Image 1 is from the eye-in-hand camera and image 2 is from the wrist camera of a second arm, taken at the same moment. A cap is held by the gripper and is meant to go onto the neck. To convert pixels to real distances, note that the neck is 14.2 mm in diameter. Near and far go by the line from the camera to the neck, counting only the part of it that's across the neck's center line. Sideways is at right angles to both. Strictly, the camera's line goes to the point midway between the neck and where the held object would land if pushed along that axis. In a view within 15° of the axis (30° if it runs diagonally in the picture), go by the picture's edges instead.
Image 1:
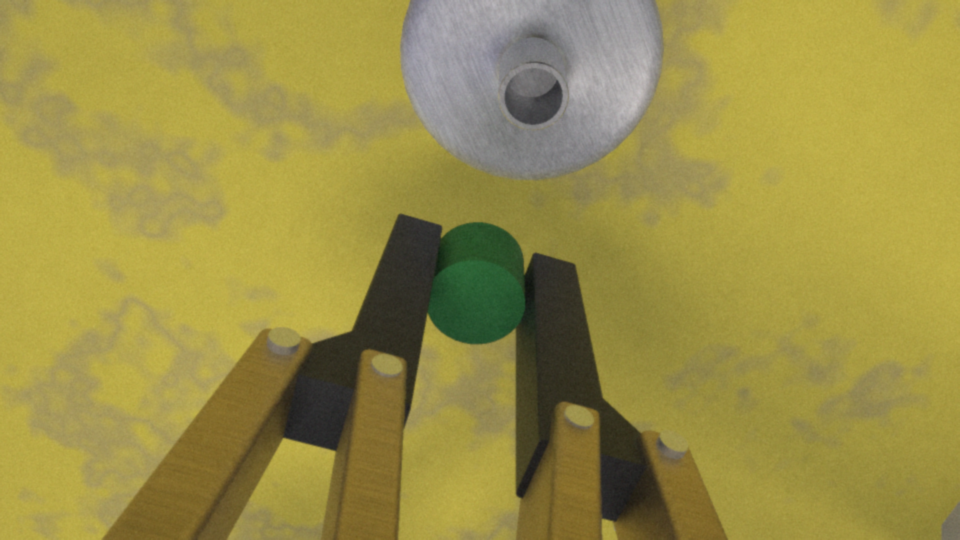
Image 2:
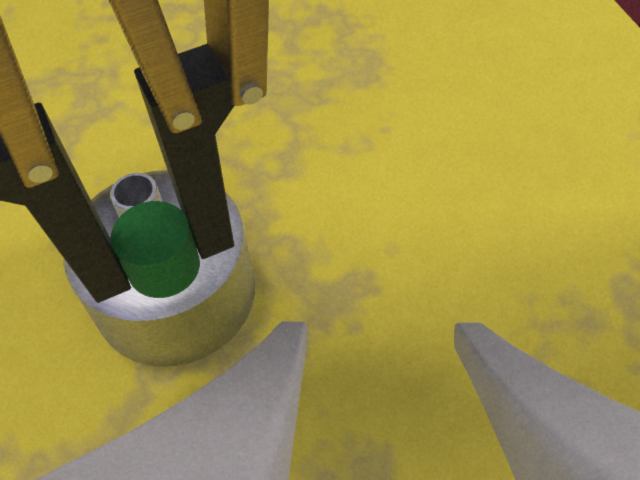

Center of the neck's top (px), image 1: [533, 96]
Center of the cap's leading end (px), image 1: [478, 262]
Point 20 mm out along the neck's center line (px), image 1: [536, 132]
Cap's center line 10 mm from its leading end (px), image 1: [476, 286]
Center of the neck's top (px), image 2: [133, 190]
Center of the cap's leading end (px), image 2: [164, 267]
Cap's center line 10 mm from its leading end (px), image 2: [155, 246]
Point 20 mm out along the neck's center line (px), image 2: [115, 146]
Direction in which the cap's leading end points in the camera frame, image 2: [0.04, 0.55, 0.83]
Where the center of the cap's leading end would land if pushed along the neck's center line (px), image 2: [170, 281]
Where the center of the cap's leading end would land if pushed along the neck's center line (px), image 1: [479, 245]
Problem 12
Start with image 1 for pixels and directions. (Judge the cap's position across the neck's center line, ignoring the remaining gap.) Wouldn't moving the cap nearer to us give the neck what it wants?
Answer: Yes
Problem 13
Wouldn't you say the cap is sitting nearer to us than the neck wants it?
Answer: No
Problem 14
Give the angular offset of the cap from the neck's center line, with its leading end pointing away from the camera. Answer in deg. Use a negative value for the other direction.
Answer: 0.0
